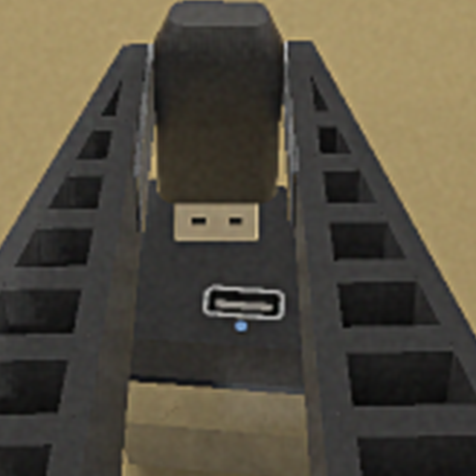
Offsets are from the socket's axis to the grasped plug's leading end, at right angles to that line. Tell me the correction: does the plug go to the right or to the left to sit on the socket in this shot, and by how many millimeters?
To the right, 4.3 millimeters
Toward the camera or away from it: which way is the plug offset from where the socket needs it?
Toward
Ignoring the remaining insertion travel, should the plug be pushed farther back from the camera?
Yes.
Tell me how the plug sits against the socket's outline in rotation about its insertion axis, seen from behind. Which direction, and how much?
Counterclockwise, 6 degrees
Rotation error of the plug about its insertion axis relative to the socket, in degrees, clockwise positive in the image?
-6
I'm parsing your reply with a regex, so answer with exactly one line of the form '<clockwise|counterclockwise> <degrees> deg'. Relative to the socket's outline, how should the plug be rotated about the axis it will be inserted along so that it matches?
clockwise 6 deg
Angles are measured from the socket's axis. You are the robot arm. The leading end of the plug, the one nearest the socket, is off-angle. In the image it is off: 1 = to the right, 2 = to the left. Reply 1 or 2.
2
